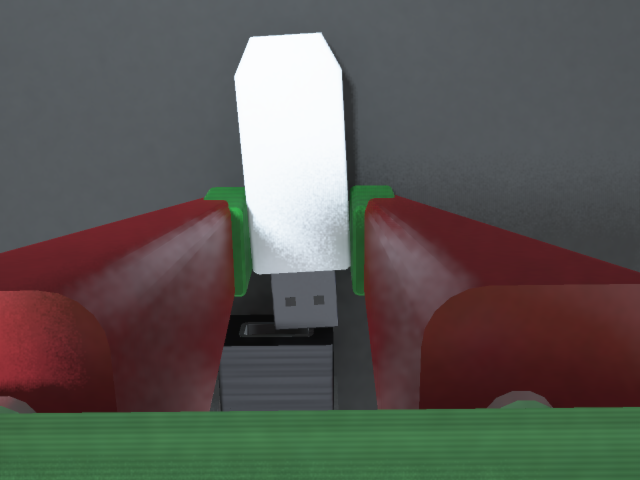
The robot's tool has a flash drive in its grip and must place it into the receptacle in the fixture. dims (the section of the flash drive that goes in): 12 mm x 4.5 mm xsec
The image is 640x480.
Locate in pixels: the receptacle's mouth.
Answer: (276, 329)
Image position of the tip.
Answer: (307, 323)
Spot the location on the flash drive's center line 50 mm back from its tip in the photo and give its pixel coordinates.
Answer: (287, 53)
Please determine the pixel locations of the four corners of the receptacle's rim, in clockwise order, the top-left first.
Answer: (246, 324), (309, 323), (308, 334), (243, 335)
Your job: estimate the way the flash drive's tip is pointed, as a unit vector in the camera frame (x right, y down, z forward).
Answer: [0.06, 0.95, 0.31]
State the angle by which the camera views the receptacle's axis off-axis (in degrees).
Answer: 65°
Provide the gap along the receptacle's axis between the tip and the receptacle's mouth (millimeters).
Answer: 1.4 mm
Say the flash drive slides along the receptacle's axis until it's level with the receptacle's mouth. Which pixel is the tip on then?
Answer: (307, 330)
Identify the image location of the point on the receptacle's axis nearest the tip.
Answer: (276, 322)
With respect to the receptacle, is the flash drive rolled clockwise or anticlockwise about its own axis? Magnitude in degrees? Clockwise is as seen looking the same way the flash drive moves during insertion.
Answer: 0°
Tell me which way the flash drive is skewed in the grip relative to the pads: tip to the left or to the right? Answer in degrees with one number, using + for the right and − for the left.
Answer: 3
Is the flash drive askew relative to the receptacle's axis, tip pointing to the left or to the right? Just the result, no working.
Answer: right
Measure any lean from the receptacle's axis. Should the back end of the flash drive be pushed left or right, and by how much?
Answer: Right, 3°
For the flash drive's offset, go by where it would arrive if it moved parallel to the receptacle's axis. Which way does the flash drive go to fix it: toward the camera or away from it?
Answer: Away from the camera, 0.9 mm.
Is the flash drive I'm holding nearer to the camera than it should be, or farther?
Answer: It's nearer than it should be.
